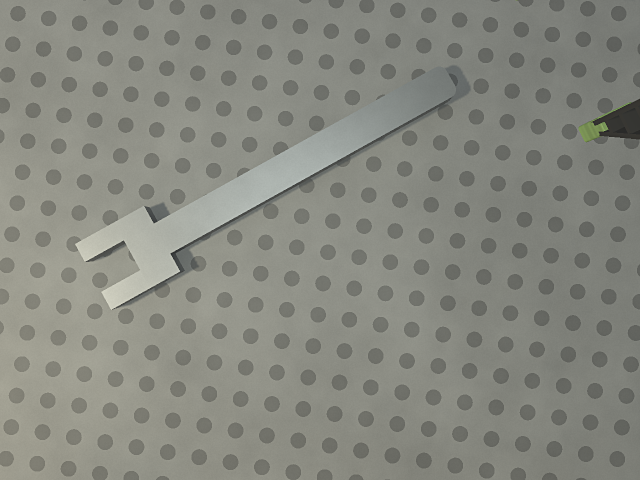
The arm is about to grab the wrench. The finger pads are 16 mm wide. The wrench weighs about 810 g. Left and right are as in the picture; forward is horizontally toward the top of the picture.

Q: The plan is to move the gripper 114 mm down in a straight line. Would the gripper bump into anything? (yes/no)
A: yes
